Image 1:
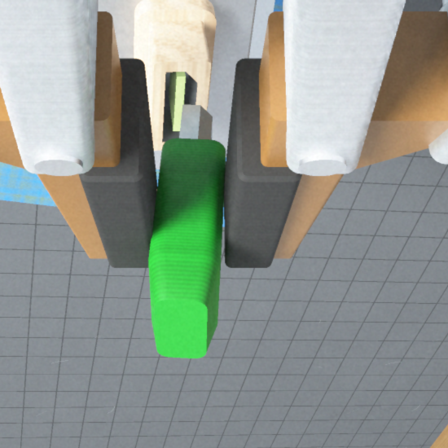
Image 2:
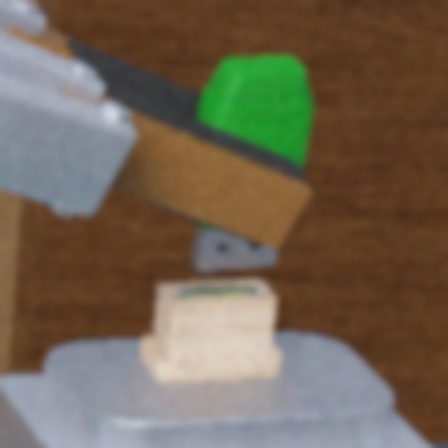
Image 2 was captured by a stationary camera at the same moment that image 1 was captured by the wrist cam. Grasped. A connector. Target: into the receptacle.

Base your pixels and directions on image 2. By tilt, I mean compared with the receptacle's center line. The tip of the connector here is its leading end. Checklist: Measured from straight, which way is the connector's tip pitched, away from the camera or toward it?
The tip is pitched 9° away from the camera.
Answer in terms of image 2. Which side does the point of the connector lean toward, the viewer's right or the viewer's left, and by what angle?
The viewer's left, 3°
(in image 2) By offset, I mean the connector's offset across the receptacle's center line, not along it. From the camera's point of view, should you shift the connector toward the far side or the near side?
The near side
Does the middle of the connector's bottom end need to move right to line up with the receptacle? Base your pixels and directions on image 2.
No
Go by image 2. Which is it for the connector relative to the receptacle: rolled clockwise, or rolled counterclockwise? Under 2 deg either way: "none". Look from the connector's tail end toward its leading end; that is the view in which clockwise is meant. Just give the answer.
Counterclockwise
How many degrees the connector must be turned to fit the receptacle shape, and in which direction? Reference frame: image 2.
3° clockwise
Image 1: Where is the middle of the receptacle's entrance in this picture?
(179, 108)
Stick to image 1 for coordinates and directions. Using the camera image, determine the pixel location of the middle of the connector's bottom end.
(197, 138)
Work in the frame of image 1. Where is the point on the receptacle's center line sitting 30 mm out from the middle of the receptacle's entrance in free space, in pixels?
(201, 258)
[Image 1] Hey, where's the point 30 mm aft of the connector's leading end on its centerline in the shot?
(184, 292)
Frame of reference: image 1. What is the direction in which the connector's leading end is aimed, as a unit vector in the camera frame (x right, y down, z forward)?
[0.06, -0.75, 0.66]
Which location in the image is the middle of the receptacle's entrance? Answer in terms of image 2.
(217, 291)
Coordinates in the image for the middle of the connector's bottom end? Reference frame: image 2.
(230, 262)
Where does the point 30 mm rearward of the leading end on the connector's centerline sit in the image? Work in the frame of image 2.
(258, 101)
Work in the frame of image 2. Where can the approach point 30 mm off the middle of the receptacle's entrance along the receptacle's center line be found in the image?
(235, 117)
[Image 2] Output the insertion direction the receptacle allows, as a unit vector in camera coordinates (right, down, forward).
[-0.07, 0.89, 0.46]
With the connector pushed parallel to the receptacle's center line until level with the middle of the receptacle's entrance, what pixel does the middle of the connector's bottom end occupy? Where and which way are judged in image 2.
(228, 285)
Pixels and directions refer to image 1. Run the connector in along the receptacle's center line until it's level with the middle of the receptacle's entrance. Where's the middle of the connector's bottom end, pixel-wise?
(194, 121)
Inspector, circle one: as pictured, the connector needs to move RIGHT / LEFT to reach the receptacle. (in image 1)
Left
